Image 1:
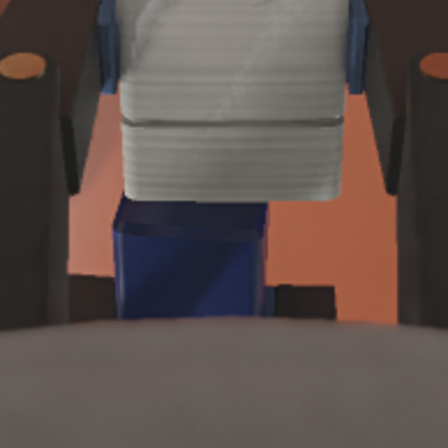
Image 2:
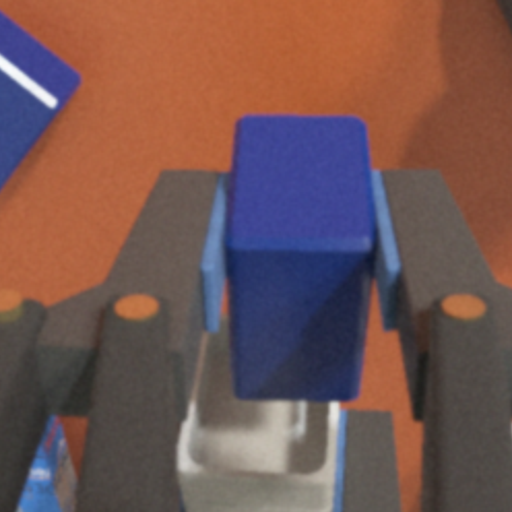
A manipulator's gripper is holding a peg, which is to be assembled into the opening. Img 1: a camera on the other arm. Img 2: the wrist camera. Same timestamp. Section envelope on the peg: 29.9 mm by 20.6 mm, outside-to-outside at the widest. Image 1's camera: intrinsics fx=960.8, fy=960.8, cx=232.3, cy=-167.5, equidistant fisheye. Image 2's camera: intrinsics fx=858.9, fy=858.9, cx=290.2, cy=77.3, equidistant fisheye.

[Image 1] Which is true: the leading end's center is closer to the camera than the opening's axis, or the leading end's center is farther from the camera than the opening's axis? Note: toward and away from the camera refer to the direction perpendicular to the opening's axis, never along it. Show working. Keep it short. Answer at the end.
Image 1: leading end at x=197, y=174, opening at x=232, y=134
Image 2: leading end at x=296, y=335, opening at x=264, y=391
Let g be the gap along the axis, d the offset away from image 1's camera, and s the offset to the right in image 1
s ≈ -5.0 mm
In image 1 it looks 6.0 mm out along the axis: 0.89 g - 0.46 d - 0.01 s = 6.0
In image 2 it looks 9.6 mm out along the axis: 0.57 g + 0.81 d + 0.13 s = 9.6
Solving: g = 9.7 mm, d = 5.8 mm
Answer: farther

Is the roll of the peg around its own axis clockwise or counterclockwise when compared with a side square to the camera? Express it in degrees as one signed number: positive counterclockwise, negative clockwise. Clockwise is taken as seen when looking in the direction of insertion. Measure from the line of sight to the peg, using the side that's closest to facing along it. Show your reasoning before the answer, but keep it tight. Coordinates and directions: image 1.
Across its leading end, its midline runs from x=135, y=171 to x=260, y=178
Square to the camera, that would run from x=135, y=174 to x=260, y=174
So it's rolled about 6° counterclockwise
Answer: 6

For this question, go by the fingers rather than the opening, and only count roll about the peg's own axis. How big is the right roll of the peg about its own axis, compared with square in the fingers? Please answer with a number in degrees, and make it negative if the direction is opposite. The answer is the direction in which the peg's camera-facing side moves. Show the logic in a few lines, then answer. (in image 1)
Across its leading end, its midline runs from x=135, y=171 to x=260, y=178
Square in the fingers, that would run from x=135, y=171 to x=260, y=178
So it's rolled about 0°
Answer: 0

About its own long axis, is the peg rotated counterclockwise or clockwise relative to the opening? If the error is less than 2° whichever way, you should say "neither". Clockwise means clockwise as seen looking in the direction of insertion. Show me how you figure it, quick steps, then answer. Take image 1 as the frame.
Across its leading end, its midline runs from x=135, y=171 to x=260, y=178
Matched to the opening, that would run from x=135, y=173 to x=260, y=175
So it's rolled about 4° counterclockwise
Answer: counterclockwise

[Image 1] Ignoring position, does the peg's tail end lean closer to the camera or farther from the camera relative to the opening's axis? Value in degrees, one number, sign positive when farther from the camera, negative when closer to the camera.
1
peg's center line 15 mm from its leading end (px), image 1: x=197, y=256
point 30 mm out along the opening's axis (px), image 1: x=232, y=306
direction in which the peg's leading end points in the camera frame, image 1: [0.01, -0.98, -0.19]
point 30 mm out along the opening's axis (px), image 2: x=260, y=279
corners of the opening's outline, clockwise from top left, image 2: x=211, y=317, x=335, y=325, x=325, y=475, x=183, y=464
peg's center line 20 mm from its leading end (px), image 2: x=298, y=254
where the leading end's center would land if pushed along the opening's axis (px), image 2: x=295, y=368
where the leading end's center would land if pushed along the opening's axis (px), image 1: x=196, y=116
